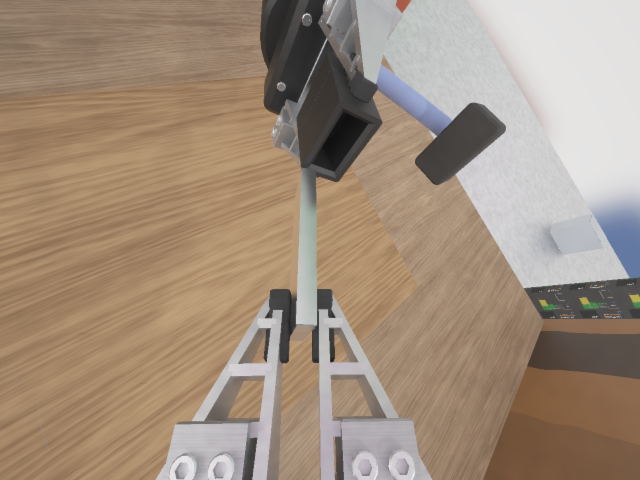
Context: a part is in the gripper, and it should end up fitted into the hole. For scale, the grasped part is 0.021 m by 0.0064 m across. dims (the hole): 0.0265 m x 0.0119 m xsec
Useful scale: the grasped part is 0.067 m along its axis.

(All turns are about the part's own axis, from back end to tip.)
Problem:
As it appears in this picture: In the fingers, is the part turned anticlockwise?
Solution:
No
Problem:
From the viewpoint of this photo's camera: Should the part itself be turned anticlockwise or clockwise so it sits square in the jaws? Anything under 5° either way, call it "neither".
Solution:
Anticlockwise
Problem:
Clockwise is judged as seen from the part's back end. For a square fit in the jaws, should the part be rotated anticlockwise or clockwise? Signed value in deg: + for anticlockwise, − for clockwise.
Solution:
+12
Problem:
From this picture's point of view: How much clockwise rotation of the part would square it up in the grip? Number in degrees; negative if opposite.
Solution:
-12
